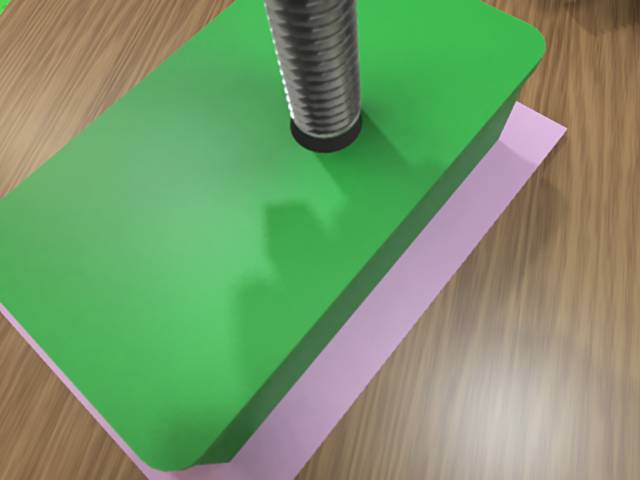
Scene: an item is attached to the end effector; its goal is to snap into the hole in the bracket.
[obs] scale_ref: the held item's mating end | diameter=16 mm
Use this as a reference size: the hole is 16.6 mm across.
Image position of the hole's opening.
[325, 122]
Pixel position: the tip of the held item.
[326, 111]
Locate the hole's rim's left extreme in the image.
[289, 126]
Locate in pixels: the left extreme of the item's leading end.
[294, 115]
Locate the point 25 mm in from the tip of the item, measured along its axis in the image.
[313, 21]
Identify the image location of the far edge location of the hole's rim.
[323, 94]
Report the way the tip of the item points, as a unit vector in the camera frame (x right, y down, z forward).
[0.12, 0.40, 0.91]
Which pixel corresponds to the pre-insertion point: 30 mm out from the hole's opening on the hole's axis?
[316, 13]
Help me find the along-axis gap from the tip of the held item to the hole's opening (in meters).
0.002 m
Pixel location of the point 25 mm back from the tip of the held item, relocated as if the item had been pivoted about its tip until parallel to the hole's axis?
[319, 20]
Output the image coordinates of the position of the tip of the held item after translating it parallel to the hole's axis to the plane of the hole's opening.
[326, 116]
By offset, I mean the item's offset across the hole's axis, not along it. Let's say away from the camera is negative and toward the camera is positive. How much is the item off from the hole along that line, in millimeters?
-2 mm
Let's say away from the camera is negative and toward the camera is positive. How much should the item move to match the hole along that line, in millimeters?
+2 mm
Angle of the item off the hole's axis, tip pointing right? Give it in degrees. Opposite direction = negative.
2
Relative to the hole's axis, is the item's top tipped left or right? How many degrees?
Left, 2°
